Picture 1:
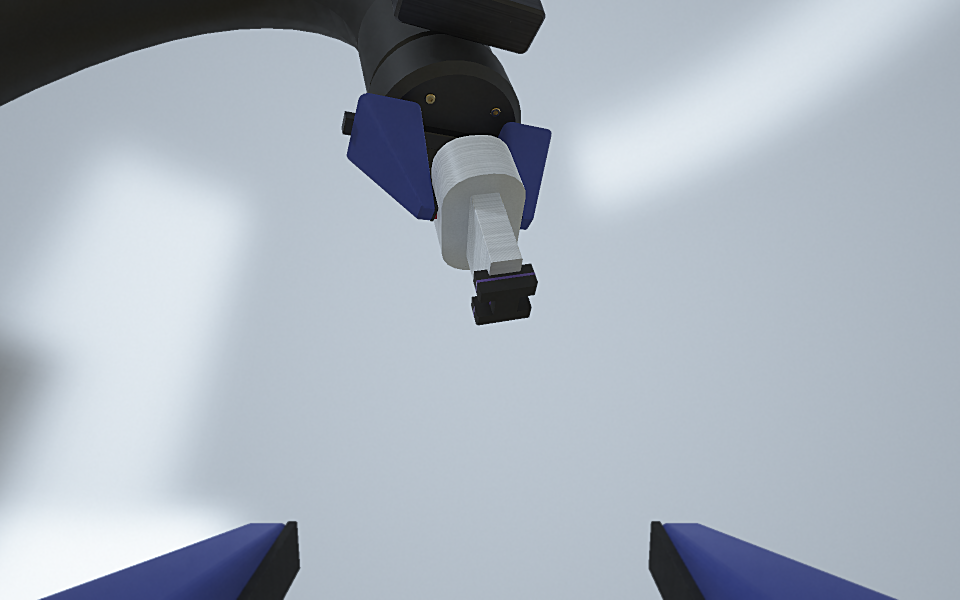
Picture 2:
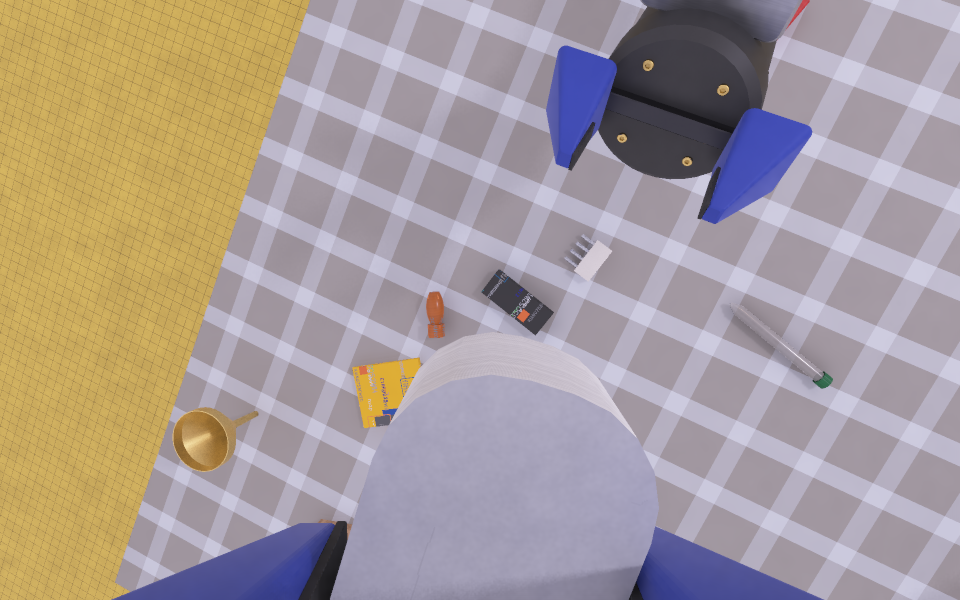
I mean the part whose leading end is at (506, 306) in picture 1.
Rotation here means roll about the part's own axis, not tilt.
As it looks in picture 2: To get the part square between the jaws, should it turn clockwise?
no
